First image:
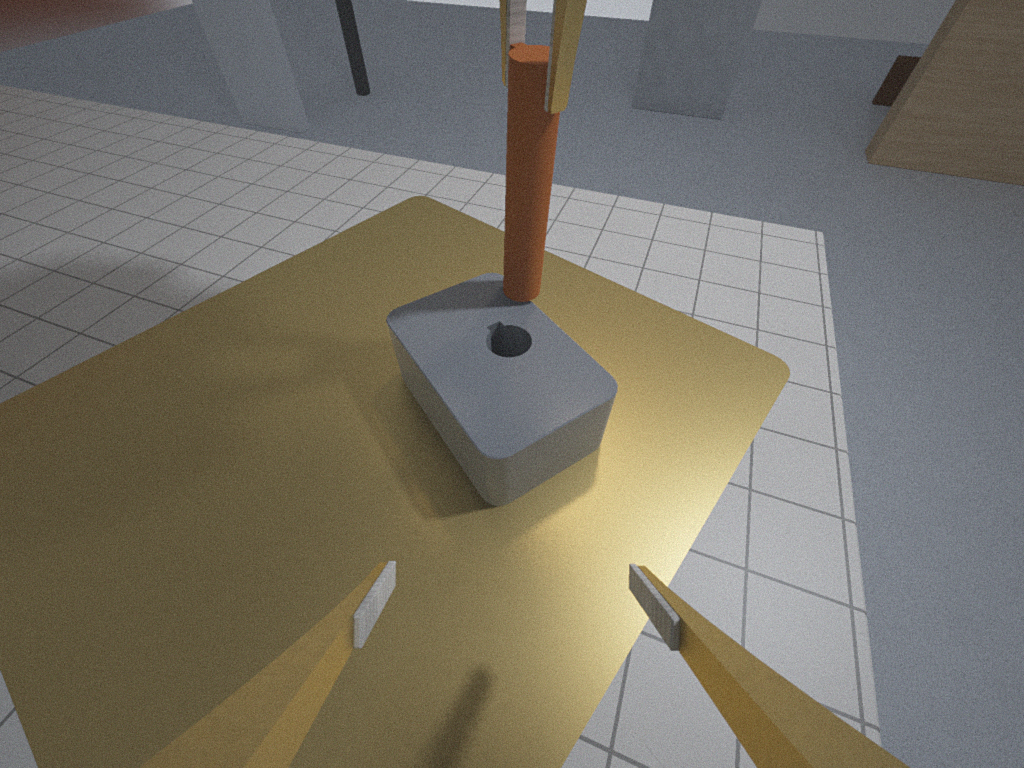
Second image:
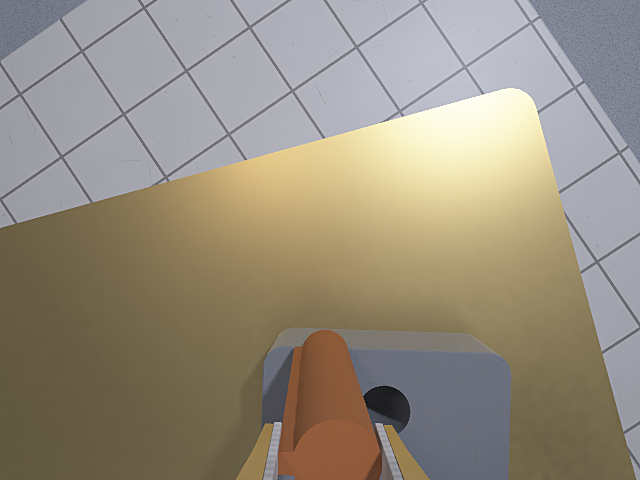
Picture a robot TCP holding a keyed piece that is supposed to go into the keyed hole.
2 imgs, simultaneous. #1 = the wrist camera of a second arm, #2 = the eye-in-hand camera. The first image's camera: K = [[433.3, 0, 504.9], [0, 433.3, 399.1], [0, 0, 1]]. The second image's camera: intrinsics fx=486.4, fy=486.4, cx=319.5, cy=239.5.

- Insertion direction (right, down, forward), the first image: [0.00, 0.62, 0.78]
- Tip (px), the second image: (324, 352)
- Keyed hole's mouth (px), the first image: (508, 340)

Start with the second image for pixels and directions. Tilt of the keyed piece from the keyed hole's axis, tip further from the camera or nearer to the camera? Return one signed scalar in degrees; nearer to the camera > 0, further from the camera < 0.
1
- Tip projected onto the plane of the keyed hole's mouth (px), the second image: (325, 350)
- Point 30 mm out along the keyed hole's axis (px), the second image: (391, 438)

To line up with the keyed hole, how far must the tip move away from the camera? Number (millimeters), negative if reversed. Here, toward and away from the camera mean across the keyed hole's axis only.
31

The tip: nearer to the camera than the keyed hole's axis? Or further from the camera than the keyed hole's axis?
Nearer
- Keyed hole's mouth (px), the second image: (384, 411)
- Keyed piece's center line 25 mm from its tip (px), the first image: (524, 250)

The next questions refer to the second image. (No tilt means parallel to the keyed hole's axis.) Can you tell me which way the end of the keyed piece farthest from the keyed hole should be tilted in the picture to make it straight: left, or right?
Left

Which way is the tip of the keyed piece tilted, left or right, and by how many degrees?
Left, 3 degrees
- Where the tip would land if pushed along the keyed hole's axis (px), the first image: (521, 294)
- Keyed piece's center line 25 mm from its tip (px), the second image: (326, 367)
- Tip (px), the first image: (521, 289)
